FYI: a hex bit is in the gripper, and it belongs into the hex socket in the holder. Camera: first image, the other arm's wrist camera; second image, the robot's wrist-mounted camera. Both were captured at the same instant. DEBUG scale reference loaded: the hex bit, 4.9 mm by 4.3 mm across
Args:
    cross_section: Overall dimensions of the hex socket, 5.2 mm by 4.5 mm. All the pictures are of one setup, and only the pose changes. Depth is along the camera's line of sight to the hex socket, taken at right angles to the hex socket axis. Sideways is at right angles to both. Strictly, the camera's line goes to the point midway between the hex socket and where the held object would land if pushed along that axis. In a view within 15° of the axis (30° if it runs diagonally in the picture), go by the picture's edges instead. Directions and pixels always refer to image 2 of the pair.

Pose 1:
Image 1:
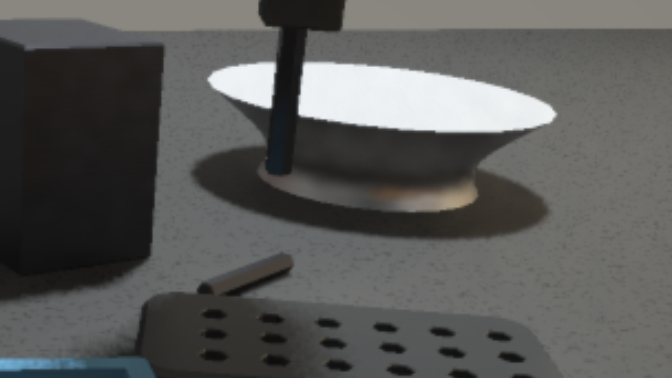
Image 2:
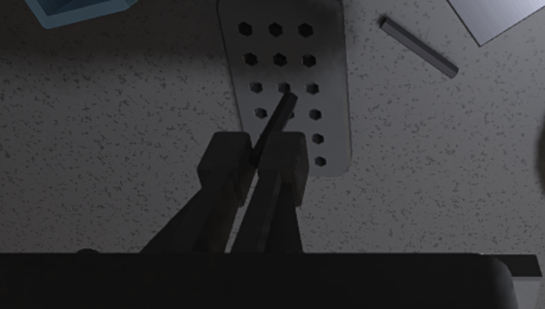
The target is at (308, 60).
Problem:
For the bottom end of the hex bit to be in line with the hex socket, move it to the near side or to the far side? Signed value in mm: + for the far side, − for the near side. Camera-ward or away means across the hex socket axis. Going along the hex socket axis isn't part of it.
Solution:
1.5
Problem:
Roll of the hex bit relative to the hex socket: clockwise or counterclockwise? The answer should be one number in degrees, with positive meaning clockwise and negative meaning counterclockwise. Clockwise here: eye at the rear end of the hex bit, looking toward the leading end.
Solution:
18
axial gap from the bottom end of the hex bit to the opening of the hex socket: 27.9 mm

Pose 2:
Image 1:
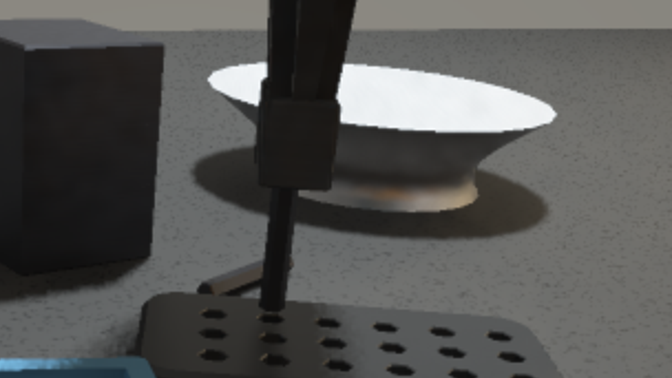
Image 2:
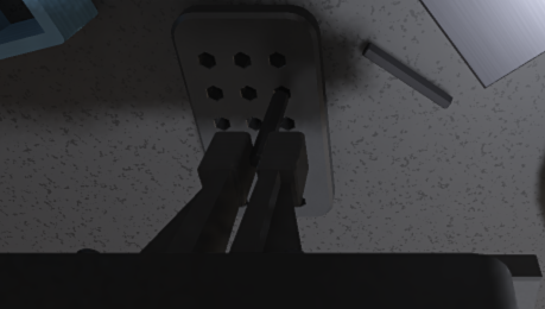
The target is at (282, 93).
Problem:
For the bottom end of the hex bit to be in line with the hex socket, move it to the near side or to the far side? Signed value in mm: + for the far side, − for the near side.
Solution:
0.1
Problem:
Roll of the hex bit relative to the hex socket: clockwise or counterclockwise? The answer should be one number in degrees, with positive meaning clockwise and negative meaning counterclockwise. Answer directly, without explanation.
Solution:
0
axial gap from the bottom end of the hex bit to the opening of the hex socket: 1.9 mm

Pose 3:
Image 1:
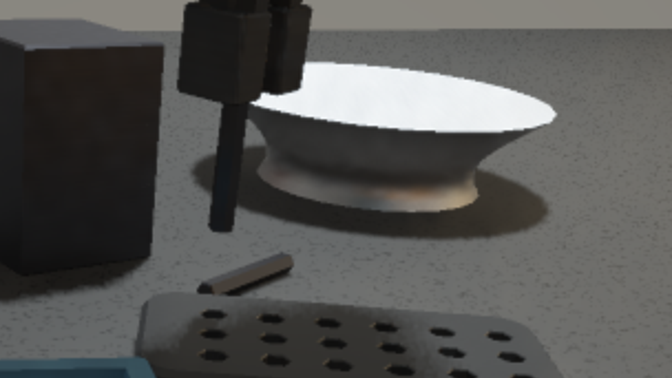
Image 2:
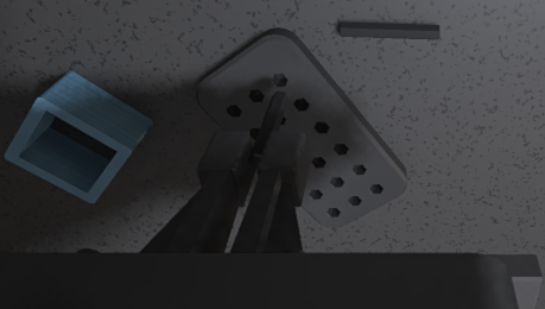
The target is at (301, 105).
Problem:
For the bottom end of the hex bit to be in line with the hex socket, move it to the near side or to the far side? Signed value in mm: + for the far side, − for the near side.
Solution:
9.4
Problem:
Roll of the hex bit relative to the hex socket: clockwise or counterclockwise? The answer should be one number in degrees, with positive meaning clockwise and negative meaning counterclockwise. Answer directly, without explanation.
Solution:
17
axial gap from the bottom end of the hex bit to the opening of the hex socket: 15.3 mm

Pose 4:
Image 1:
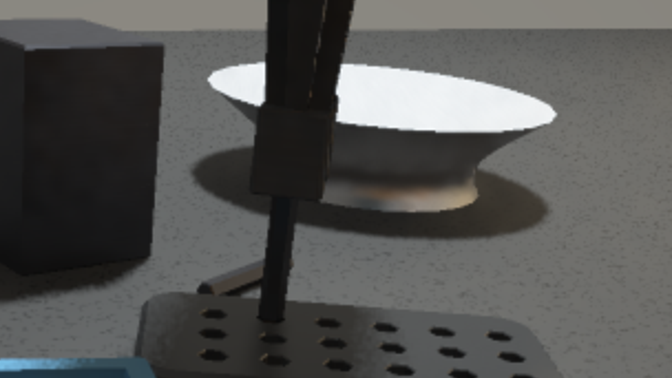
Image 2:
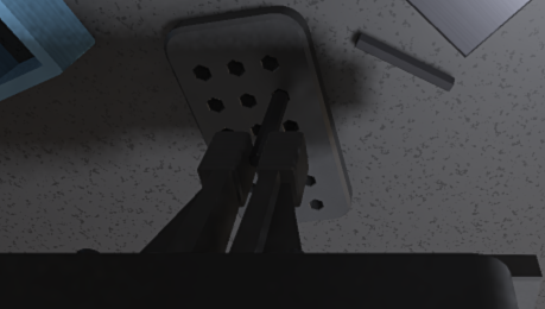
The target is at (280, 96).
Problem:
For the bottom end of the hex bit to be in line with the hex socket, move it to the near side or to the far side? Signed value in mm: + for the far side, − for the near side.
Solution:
0.1
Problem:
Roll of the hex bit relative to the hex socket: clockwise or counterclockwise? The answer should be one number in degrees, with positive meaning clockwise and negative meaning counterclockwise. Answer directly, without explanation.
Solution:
9
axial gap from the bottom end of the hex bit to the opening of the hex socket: 0.2 mm
